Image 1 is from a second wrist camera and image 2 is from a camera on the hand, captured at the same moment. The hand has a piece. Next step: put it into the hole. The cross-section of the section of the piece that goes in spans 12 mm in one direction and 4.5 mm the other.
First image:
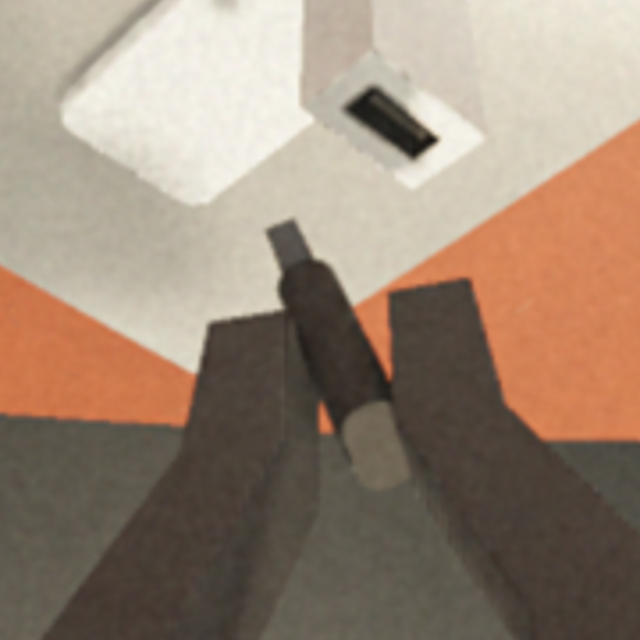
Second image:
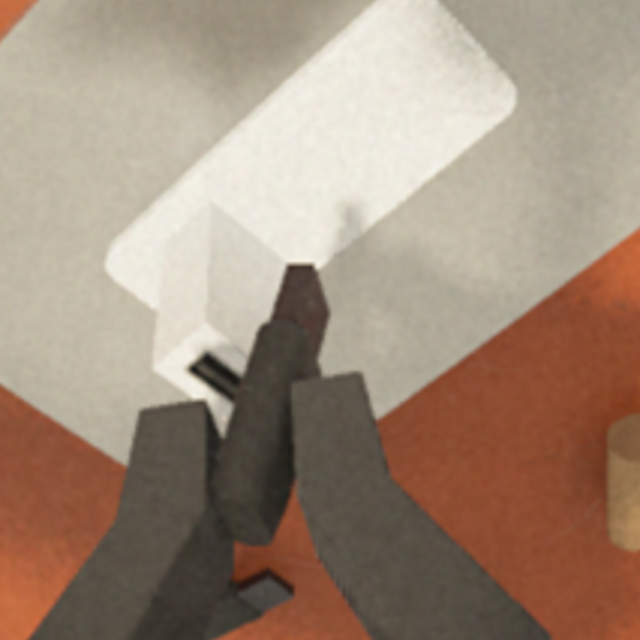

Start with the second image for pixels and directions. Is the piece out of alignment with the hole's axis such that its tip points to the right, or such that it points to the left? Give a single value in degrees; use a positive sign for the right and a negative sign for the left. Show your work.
Tip at (309, 287)
30 mm back along its center line: (260, 456)
If it were straight, that would be at (322, 425)
The difference has a component of 62.3 px to the left
At about 7.58 px/mm, that's 62.3 / 7.58 = 8.2 mm
Its rear end leans asin(8.2 / 30) = 16° that way, so its tip points to the right
Final answer: 16
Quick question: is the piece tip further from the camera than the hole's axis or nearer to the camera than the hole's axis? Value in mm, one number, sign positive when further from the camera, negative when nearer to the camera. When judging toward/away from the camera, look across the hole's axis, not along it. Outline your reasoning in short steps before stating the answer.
The second image: tip at (309, 287), hole at (224, 381)
The first image: tip at (291, 257), hole at (394, 124)
Let g be the gap along the axis, d the offset away from the second image's camera, and s the offset to the right in the second image
s ≈ 14.0 mm
In the second image it looks -14.1 mm out along the axis: 0.66 g + 0.75 d - 0.05 s = -14.1
In the first image it looks 17.1 mm out along the axis: 0.67 g - 0.74 d - 0.03 s = 17.1
Solving: g = 3.3 mm, d = -20.7 mm
Final answer: -20.7
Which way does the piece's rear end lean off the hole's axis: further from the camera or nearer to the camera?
further
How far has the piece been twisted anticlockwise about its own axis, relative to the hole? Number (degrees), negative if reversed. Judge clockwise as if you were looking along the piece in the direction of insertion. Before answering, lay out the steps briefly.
Across its tip, its midline runs from (295, 287) to (323, 288)
Matched to the hole, that would run from (299, 292) to (319, 283)
So it's rolled about 32° clockwise
Final answer: -32
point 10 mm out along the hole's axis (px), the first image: (397, 180)
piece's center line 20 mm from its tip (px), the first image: (330, 341)
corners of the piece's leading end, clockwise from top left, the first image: (263, 228), (294, 215), (319, 284), (288, 296)
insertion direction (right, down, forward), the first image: [-0.03, -0.72, 0.69]
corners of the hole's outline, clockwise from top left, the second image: (185, 369), (207, 351), (262, 392), (241, 409)
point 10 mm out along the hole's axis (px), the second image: (224, 422)
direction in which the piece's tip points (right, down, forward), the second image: [0.23, -0.77, 0.59]
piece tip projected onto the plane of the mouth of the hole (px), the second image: (308, 275)
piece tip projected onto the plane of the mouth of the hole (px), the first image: (292, 240)
